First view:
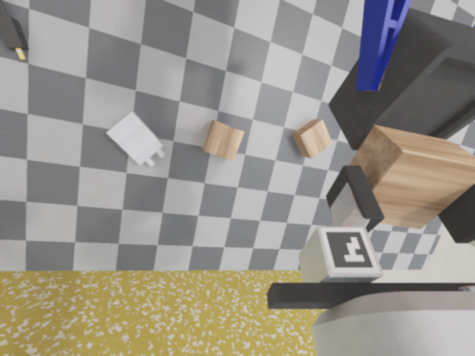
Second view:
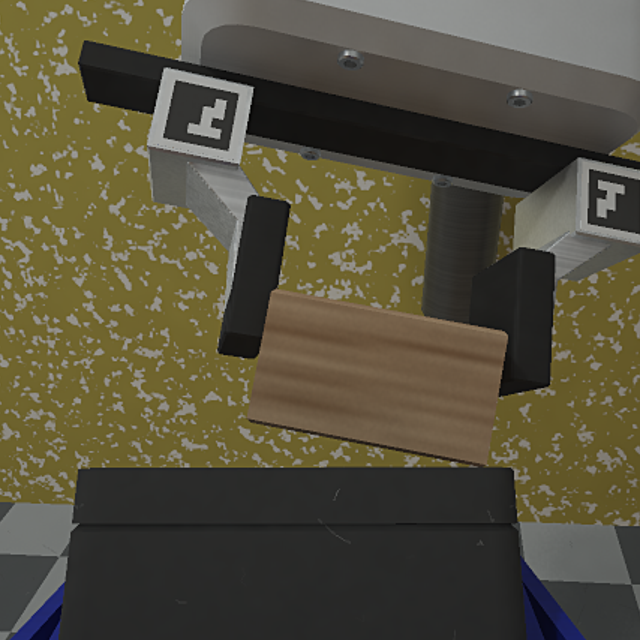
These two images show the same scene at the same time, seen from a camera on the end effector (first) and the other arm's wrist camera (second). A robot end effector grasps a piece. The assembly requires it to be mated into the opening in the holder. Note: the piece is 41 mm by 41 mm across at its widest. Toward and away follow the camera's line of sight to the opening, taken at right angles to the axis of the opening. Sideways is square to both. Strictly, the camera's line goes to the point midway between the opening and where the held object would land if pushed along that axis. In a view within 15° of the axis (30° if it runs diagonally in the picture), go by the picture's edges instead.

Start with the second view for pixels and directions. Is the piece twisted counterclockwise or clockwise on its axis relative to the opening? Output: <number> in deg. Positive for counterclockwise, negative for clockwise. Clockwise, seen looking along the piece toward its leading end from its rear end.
1
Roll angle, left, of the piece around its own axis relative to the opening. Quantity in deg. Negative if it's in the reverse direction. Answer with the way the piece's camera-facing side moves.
-1
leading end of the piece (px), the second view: (364, 426)
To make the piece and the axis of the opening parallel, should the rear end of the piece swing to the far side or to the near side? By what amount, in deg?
far side, 16 degrees
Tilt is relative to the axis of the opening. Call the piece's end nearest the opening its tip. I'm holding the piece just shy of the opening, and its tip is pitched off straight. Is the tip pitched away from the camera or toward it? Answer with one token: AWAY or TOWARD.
AWAY
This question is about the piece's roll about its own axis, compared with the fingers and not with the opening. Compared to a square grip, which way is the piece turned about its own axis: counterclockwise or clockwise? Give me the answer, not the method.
clockwise
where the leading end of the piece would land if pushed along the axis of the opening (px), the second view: (364, 488)
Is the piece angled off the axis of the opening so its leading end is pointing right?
no
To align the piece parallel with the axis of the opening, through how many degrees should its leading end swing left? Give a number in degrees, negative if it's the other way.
-11
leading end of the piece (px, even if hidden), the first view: (386, 166)
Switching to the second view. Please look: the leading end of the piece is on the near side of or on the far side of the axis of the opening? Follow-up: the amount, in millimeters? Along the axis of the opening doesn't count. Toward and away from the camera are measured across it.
far side, 26.2 mm
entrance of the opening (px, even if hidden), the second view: (306, 480)
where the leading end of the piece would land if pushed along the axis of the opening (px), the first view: (376, 150)
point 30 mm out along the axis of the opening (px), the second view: (309, 296)
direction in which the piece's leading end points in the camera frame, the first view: [0.01, -0.63, 0.78]
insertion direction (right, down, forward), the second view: [0.00, 0.94, -0.35]
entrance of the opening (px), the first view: (433, 115)
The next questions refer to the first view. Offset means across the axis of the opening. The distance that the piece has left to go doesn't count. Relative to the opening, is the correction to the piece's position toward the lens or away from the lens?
Toward the lens
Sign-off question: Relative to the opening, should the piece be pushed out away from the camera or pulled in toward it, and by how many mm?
In toward the camera, 3.6 mm
